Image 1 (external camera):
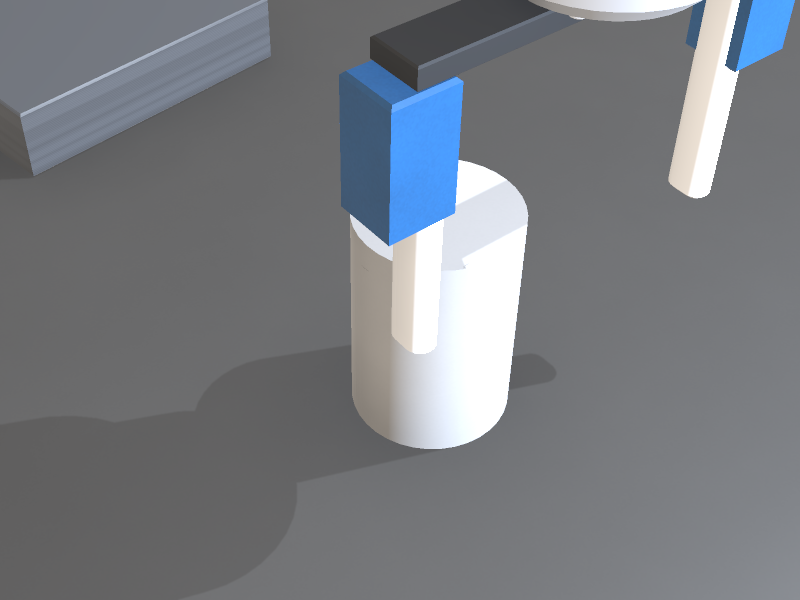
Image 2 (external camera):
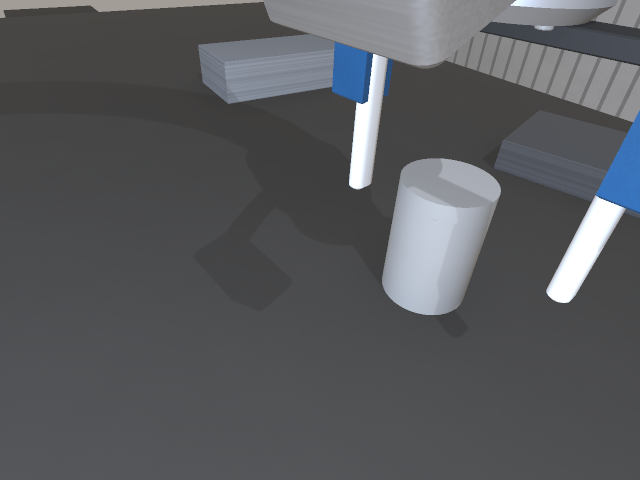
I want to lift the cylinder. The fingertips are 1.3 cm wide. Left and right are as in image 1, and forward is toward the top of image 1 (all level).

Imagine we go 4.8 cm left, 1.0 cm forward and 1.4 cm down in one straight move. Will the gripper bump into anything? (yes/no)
no
